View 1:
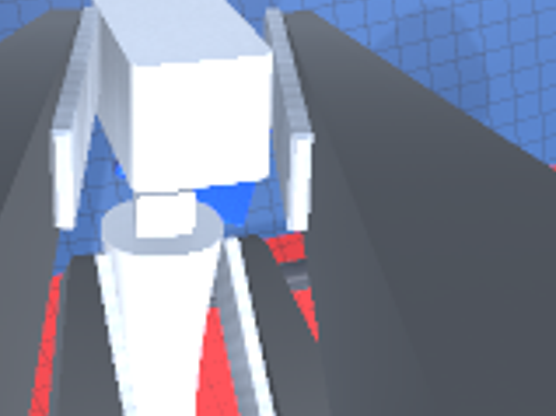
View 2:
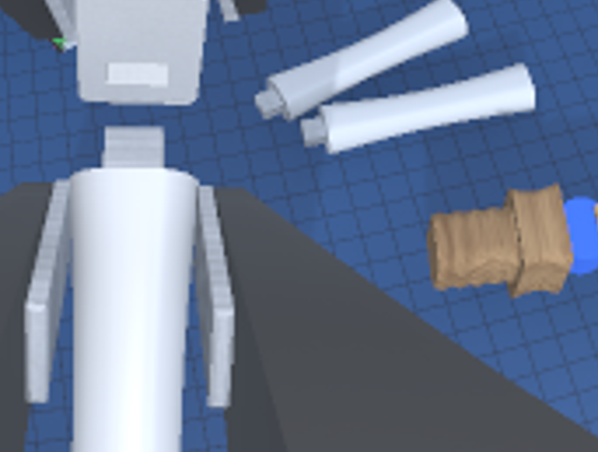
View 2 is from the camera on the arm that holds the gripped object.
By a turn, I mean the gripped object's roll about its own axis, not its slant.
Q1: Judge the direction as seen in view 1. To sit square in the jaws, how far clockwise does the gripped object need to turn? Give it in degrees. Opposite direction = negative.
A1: -4
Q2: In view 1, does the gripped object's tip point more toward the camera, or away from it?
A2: toward
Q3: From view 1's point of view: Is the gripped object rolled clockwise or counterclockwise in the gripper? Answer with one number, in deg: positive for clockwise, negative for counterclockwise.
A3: +4
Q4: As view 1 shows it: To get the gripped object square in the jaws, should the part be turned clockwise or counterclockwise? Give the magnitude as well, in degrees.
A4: counterclockwise, 4°
